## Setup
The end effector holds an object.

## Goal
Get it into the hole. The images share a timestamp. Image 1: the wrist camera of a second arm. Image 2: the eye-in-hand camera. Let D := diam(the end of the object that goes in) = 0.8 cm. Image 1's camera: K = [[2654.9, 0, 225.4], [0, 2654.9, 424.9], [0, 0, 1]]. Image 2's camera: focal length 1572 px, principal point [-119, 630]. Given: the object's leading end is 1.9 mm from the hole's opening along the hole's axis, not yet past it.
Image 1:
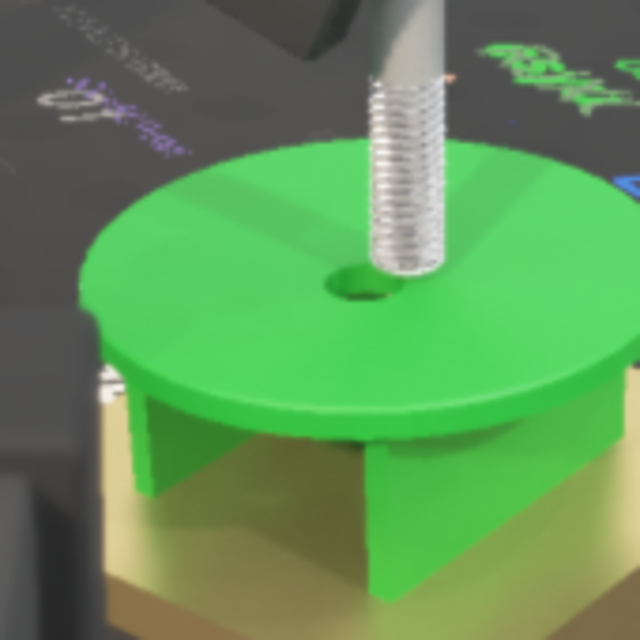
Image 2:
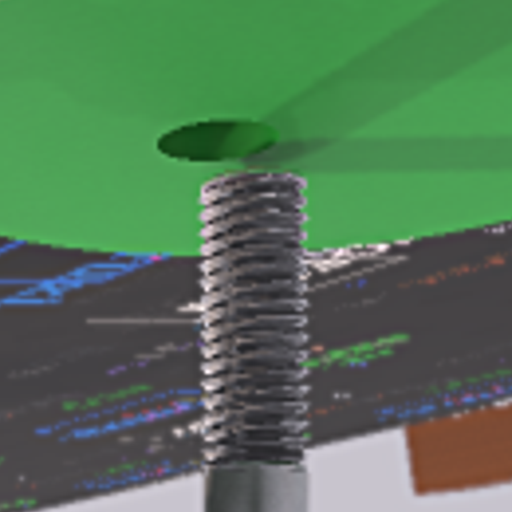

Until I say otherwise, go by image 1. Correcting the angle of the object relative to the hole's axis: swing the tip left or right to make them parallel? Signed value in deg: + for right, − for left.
1
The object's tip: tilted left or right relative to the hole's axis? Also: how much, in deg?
left, 1 deg
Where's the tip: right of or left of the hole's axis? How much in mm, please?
right, 5 mm
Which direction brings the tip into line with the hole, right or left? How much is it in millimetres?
left, 5 mm
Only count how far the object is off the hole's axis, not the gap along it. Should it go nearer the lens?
Yes
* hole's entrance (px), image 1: [364, 282]
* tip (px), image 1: [407, 260]
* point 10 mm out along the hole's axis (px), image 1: [361, 198]
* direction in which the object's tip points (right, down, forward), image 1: [0.04, 0.86, 0.51]
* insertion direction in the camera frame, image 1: [0.06, 0.86, 0.51]
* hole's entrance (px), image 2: [217, 141]
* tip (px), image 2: [252, 182]
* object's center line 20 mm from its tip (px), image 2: [254, 447]
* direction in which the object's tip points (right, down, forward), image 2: [0.00, -1.00, 0.02]
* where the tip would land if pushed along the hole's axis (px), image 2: [252, 157]
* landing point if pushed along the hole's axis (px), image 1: [408, 275]
